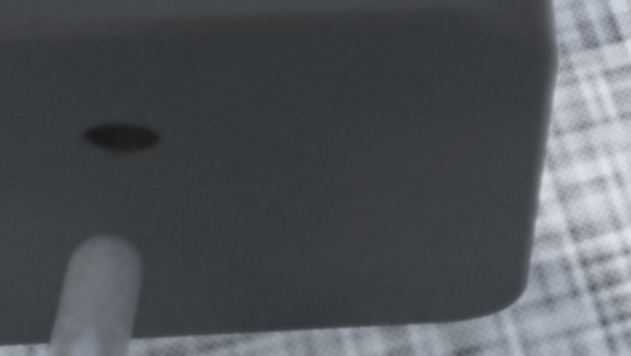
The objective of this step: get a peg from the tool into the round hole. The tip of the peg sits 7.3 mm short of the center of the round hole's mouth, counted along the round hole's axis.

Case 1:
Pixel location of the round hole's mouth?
[122, 142]

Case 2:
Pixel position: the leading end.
[111, 242]

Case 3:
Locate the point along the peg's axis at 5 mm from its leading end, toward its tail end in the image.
[98, 303]

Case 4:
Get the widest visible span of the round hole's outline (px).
74

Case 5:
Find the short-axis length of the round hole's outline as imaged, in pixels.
31

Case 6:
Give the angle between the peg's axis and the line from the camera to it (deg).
54

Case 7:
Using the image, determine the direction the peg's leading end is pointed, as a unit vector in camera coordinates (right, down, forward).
[-0.05, -0.69, 0.72]

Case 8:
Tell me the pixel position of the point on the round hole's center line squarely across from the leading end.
[114, 239]

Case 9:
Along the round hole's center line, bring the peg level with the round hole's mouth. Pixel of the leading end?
[119, 145]

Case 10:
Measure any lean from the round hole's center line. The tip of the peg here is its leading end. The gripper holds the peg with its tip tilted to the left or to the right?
The tip is tilted to the right.

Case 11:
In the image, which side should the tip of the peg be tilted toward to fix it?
Left

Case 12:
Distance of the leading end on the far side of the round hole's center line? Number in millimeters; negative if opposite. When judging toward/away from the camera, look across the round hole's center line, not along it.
1

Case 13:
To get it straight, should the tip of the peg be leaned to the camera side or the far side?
Lean it 15° to the camera side.

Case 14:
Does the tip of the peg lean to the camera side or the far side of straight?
It leans to the far side, by 15°.
